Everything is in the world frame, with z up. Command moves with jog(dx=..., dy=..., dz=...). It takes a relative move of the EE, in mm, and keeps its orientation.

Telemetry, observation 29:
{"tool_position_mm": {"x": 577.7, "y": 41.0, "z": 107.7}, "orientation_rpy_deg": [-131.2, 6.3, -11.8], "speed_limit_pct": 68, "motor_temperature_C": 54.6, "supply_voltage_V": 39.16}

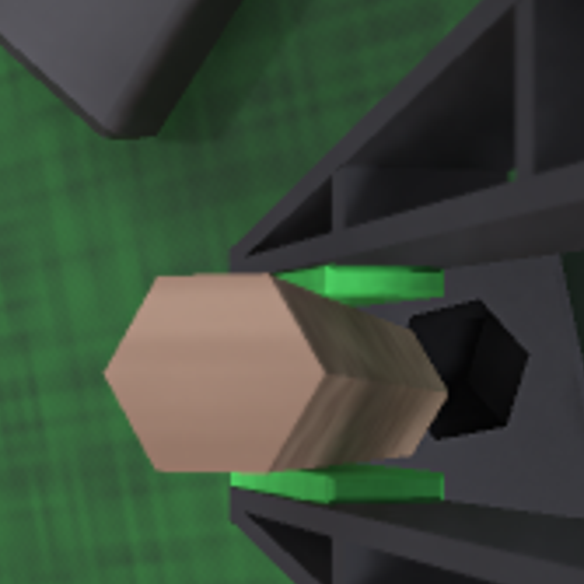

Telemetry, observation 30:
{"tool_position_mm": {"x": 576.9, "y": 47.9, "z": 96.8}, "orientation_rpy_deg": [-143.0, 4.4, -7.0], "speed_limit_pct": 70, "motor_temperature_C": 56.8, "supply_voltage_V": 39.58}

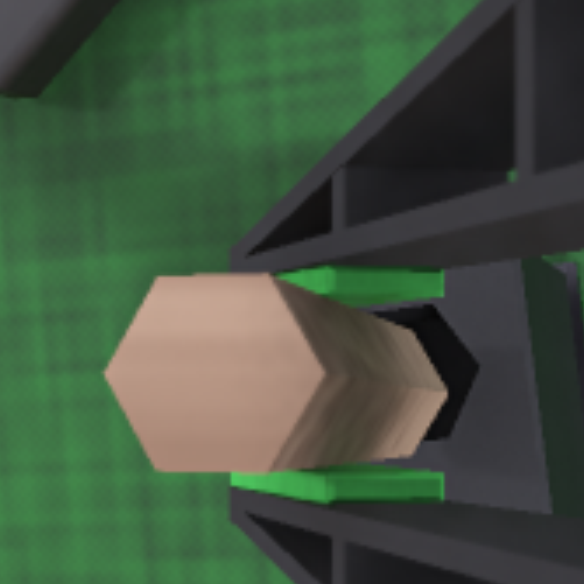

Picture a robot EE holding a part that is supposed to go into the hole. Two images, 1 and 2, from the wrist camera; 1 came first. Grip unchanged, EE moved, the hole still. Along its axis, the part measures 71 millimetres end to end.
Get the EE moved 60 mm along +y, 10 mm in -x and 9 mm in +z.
jog(dx=-10.0, dy=60.0, dz=9.0)
